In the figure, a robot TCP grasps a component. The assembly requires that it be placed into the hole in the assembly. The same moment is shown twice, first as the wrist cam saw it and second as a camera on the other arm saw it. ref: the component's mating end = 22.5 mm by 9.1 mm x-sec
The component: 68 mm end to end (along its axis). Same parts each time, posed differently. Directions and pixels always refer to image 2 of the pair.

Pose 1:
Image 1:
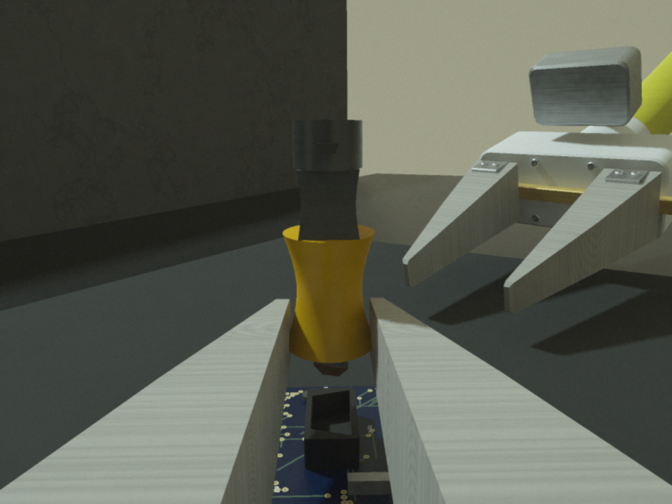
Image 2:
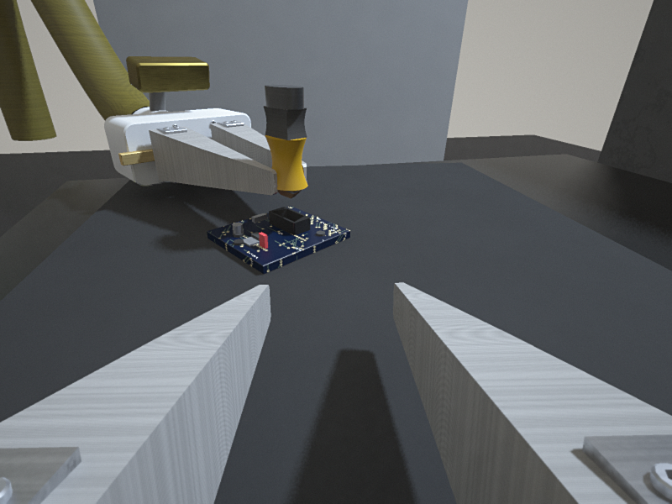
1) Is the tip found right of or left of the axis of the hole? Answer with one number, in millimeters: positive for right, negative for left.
0.0

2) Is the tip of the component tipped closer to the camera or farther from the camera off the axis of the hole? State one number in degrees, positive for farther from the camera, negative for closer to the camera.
0

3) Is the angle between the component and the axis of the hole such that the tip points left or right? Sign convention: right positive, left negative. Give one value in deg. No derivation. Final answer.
0

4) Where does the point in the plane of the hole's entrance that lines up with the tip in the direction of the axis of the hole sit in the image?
(289, 214)

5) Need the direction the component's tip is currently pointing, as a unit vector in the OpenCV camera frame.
[-0.02, 0.89, 0.46]

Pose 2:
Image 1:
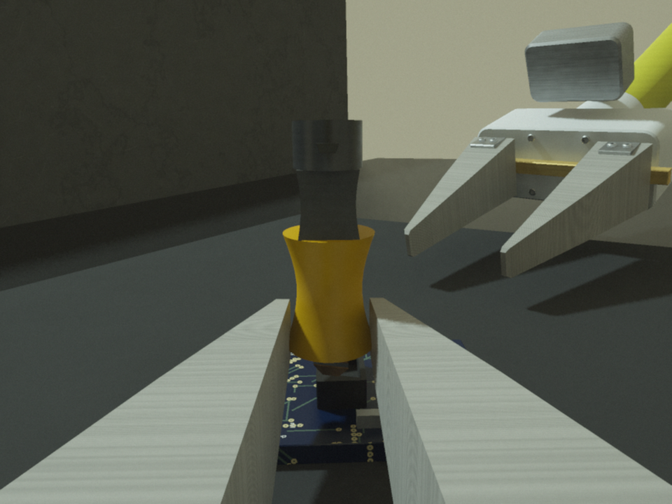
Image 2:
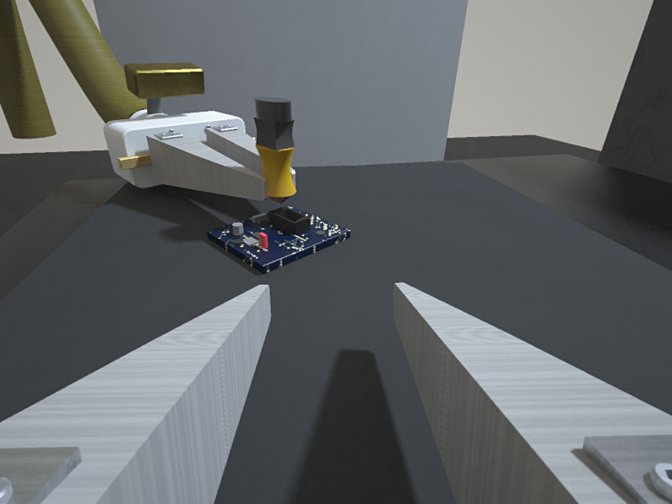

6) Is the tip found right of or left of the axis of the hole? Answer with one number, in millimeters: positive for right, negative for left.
-7.3

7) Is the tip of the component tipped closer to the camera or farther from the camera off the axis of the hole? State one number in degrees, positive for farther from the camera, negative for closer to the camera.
1

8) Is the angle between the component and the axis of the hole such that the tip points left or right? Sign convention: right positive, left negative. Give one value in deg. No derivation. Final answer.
0

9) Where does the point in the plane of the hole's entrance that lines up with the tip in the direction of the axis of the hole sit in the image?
(278, 207)

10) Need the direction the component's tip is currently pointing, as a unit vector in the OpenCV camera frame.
[-0.03, 0.88, 0.48]

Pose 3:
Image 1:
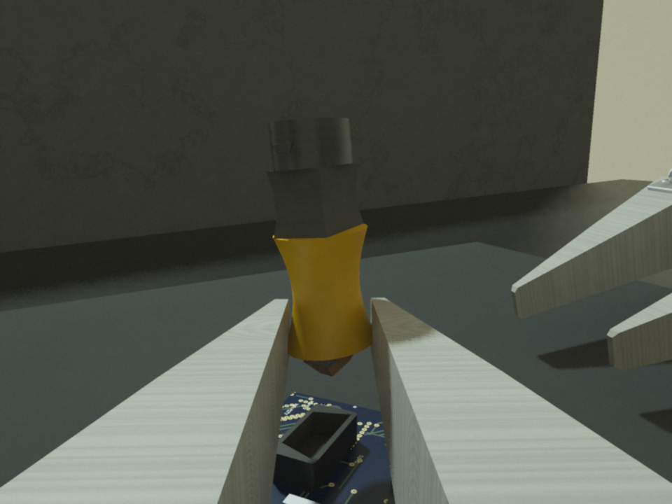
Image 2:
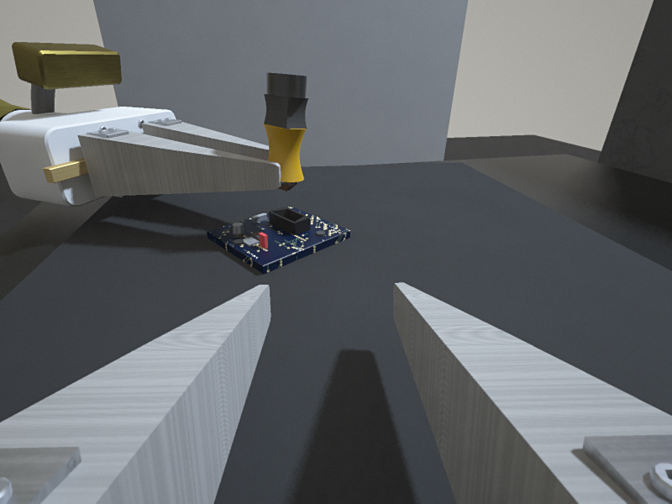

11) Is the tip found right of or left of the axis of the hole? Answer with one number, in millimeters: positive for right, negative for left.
-3.2

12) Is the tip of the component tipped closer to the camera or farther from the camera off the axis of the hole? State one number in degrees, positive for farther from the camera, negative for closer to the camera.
-3

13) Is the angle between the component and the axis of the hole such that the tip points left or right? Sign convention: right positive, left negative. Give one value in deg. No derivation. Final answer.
-4

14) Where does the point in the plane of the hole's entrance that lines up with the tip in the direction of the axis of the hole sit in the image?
(284, 217)

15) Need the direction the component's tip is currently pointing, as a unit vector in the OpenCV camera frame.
[-0.09, 0.91, 0.40]

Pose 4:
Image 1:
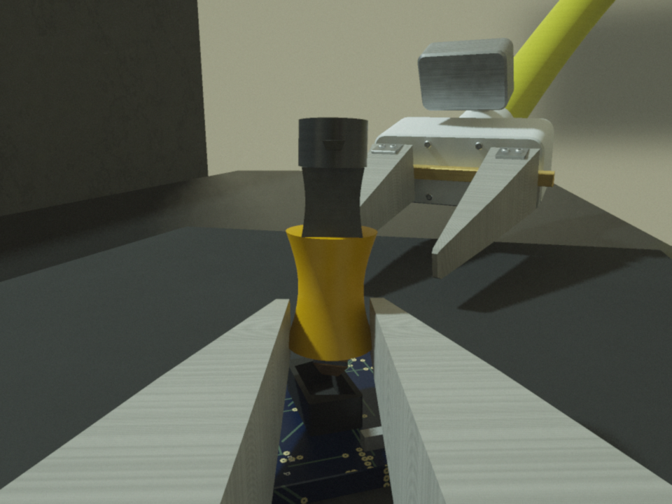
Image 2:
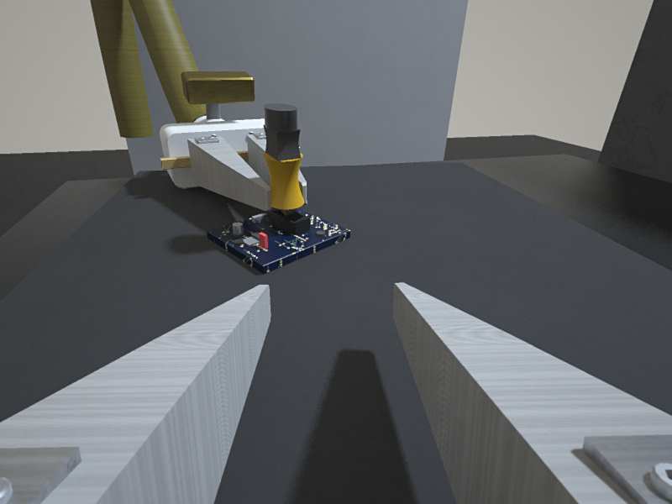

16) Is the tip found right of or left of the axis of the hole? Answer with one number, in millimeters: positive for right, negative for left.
-2.0

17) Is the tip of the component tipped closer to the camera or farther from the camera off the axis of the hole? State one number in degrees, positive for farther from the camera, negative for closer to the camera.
2

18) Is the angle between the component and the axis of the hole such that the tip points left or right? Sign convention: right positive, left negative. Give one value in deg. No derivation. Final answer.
1

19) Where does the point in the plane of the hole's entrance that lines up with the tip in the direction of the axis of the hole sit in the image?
(286, 215)

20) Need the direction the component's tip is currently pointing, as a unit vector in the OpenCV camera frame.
[-0.01, 0.87, 0.50]

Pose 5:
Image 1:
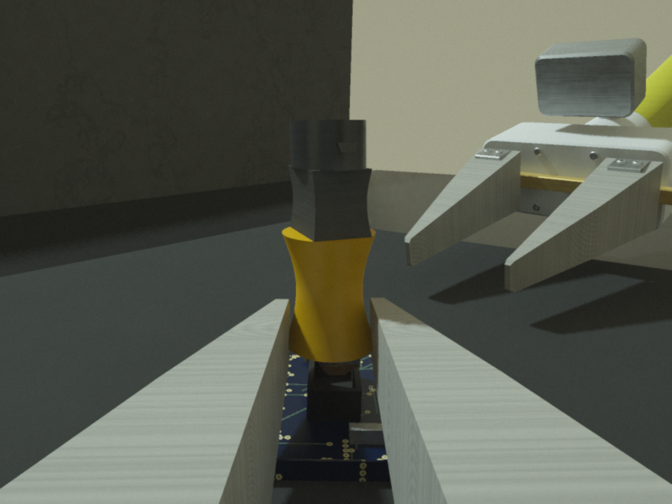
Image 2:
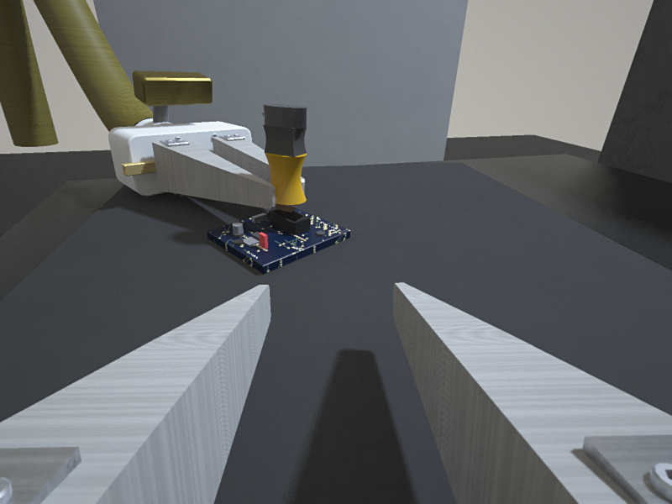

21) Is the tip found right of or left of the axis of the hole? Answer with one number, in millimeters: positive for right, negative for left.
-1.8

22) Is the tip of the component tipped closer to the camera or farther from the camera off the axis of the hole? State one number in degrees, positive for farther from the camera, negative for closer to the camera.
-1

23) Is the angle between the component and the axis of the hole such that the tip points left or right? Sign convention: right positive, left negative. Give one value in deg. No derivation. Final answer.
-2

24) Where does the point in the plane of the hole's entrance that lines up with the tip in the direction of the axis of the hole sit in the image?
(286, 212)

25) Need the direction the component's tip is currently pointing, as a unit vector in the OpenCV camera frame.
[-0.05, 0.90, 0.44]
